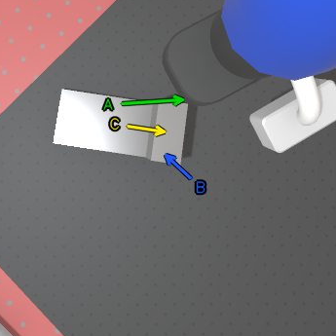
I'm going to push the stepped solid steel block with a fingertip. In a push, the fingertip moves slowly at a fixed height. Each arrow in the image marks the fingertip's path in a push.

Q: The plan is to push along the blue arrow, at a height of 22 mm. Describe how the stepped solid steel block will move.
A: It slides along with almost no turn.
